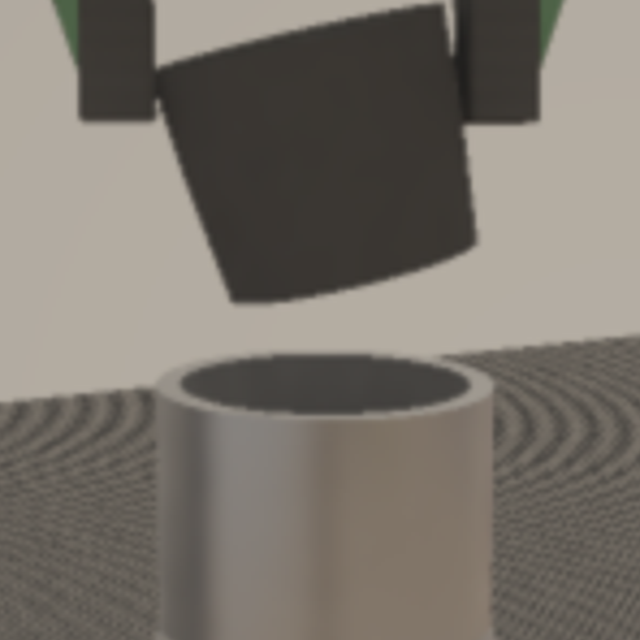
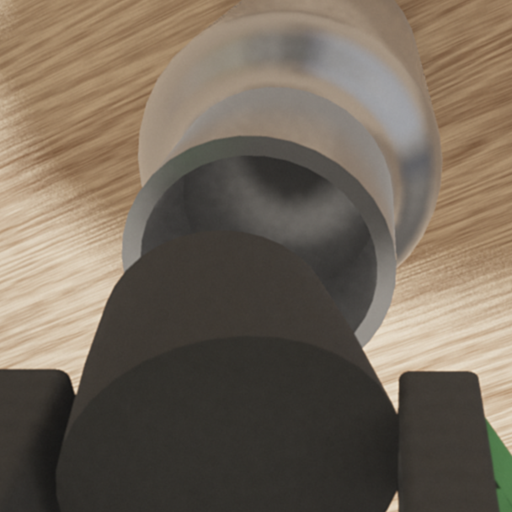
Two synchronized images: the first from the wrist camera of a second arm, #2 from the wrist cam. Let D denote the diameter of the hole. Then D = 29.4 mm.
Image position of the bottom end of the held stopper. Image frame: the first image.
[354, 270]
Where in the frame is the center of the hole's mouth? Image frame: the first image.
[326, 382]
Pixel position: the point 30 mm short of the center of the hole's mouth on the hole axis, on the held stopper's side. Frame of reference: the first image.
[326, 85]
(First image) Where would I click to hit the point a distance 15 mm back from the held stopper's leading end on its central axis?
[318, 125]
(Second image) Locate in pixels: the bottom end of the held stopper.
[220, 333]
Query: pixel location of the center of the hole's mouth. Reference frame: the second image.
[259, 270]
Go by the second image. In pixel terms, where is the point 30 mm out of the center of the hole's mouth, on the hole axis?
[214, 413]
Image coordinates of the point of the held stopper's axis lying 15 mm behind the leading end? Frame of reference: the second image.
[230, 416]
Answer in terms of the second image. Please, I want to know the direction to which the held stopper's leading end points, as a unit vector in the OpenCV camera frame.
[-0.21, -0.52, 0.83]
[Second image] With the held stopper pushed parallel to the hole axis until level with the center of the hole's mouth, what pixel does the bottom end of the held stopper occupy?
[235, 290]
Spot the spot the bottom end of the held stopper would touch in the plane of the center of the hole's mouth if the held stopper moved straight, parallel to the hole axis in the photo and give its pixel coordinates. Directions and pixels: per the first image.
[354, 377]
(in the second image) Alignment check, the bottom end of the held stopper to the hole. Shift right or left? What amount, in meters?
0.002 m right
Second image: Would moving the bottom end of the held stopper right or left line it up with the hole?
Right
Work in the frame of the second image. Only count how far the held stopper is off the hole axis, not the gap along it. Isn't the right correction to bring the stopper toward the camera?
Yes
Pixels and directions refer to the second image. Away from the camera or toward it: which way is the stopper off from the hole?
away
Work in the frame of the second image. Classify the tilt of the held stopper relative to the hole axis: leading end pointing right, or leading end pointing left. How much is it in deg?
14° left
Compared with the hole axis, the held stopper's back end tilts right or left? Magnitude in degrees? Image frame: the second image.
14° right
